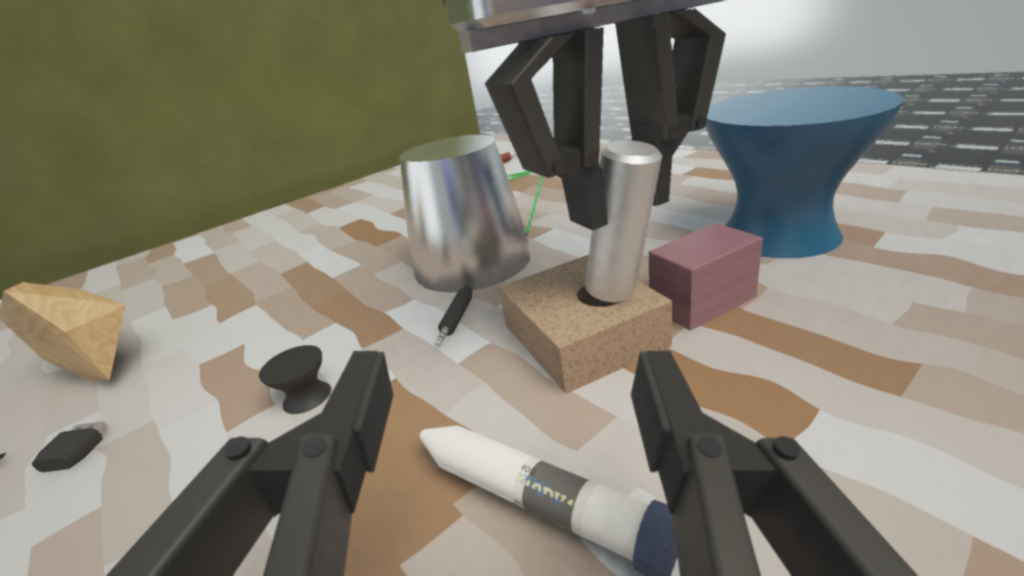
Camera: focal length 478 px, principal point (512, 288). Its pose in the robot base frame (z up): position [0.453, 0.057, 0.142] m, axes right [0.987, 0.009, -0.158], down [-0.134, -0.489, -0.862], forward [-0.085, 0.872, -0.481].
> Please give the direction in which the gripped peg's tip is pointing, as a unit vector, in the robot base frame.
[-0.17, 0.09, -0.98]
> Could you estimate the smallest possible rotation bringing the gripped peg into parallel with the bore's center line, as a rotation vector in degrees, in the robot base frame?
[-5, -10, 0]
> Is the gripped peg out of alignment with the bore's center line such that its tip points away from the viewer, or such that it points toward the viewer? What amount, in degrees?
4 degrees away
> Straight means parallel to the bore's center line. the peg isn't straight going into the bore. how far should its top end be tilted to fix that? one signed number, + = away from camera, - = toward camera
+4°
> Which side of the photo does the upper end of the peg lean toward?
The right.
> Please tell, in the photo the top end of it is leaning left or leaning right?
right
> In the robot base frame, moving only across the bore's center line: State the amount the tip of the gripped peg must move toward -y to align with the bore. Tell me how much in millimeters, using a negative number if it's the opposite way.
-1.7
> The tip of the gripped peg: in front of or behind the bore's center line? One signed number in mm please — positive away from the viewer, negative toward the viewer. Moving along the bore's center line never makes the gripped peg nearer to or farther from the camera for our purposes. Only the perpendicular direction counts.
-1.3
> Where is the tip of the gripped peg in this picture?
(609, 290)
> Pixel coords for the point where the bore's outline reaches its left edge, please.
(576, 295)
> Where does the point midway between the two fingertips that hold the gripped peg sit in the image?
(619, 211)
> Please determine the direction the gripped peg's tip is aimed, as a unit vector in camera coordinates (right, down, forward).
[-0.01, 0.83, 0.56]
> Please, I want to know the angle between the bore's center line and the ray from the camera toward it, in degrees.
59
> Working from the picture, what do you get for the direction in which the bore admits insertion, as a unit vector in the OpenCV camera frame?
[0.16, 0.86, 0.48]
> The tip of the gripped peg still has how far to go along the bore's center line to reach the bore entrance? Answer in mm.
2.0 mm
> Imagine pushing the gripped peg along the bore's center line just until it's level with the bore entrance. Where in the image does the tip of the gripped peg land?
(609, 294)
